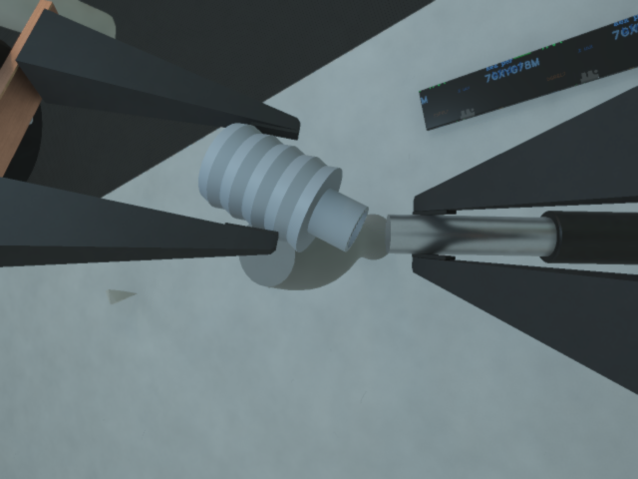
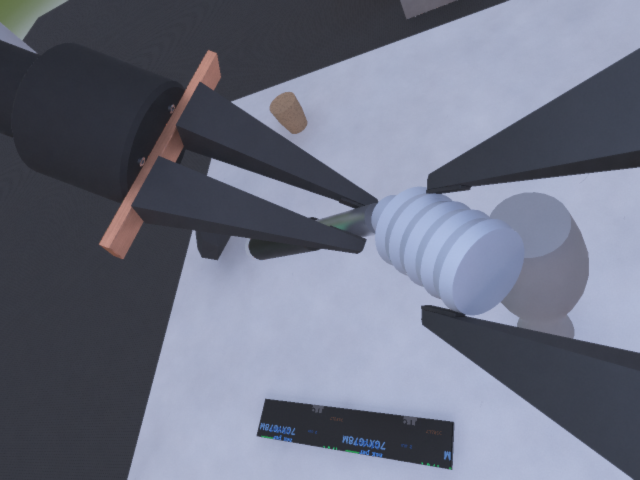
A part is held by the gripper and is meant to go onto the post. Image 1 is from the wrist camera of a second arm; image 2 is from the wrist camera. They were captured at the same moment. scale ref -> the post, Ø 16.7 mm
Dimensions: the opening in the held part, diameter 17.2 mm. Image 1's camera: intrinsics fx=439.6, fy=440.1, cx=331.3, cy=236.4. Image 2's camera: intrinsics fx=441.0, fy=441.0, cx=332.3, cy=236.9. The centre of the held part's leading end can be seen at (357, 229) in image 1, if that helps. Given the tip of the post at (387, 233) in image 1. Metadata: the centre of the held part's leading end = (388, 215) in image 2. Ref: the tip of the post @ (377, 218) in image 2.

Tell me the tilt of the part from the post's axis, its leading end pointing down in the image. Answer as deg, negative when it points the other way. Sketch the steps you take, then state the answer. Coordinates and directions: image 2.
Leading end at (388, 215)
50 mm back along its center line: (459, 255)
If it were straight, that would be at (467, 195)
The difference has a component of 56.2 px down in the image
At about 2.46 px/mm, that's 56.2 / 2.46 = 22.8 mm
Its rear end leans asin(22.8 / 50) = 27° that way, so its leading end points up in the image
So: -27
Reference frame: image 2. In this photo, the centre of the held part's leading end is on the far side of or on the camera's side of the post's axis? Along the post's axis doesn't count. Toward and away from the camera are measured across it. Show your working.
Image 2: leading end at (388, 215), post at (377, 218)
Image 1: leading end at (357, 229), post at (387, 233)
Let g be the gap along the axis, d the offset away from image 2's camera, and s the offset downward in image 2
s ≈ -0.4 mm
In image 2 it looks 6.1 mm out along the axis: 0.63 g + 0.78 d = 6.1
In image 1 it looks 12.6 mm out along the axis: 0.99 g + 0.11 d + 0.09 s = 12.6
Solving: g = 13.1 mm, d = -2.7 mm
So: camera's side
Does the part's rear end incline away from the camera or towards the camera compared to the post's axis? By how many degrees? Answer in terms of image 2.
8 deg towards
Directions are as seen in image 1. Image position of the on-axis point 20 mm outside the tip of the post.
(340, 232)
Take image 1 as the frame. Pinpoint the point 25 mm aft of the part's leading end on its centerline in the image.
(305, 203)
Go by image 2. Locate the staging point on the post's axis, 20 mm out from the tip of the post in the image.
(402, 212)
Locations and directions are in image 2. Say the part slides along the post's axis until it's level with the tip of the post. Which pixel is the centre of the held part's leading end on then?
(373, 218)
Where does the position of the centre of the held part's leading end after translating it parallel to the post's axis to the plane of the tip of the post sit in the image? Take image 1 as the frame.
(388, 230)
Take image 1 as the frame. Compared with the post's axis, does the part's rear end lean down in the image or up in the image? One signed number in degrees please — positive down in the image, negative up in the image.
-26
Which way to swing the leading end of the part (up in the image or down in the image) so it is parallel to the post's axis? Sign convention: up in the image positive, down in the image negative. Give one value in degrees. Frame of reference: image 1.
26
